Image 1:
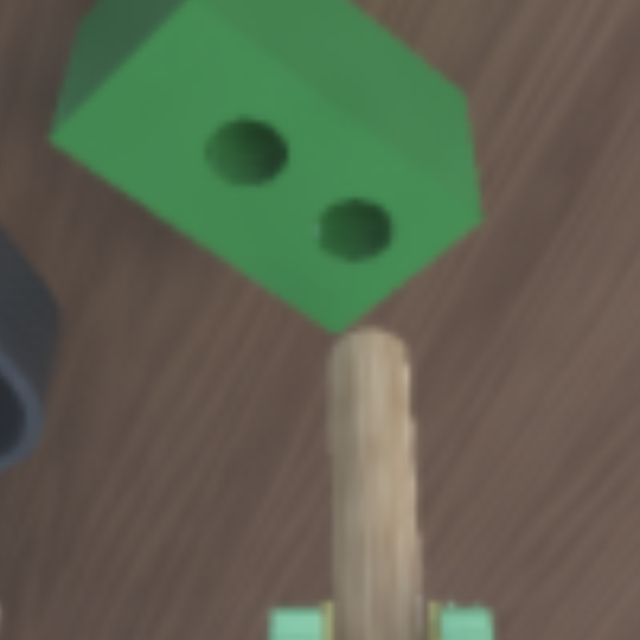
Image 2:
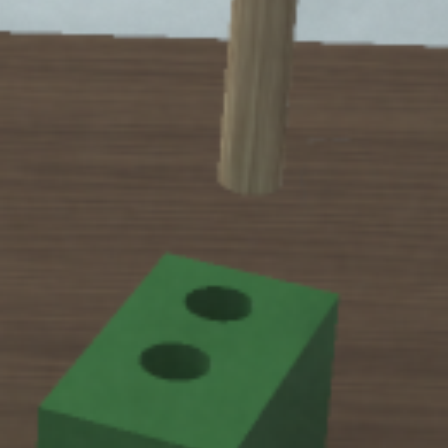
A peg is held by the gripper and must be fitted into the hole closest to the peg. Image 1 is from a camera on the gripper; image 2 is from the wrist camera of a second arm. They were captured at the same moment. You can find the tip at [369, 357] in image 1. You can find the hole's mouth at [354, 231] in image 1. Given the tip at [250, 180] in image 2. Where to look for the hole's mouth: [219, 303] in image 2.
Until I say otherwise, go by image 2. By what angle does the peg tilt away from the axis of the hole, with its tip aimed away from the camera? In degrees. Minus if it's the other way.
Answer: 0
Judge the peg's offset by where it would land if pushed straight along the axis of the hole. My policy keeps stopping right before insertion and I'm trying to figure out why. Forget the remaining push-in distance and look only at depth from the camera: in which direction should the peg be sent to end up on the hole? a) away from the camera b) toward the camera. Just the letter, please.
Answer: b
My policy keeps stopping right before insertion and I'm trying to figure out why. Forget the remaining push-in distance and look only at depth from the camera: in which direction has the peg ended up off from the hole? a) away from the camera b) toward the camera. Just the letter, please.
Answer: a
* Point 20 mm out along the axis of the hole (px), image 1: [357, 346]
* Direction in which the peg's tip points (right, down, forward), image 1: [0.00, -0.62, 0.79]
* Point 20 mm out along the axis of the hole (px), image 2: [228, 173]
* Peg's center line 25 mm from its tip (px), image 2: [263, 11]
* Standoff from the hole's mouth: 18 mm
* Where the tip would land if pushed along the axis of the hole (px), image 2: [241, 294]
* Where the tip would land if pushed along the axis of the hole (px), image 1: [365, 256]
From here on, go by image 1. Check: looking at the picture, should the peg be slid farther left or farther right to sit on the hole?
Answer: Farther left
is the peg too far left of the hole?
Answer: no
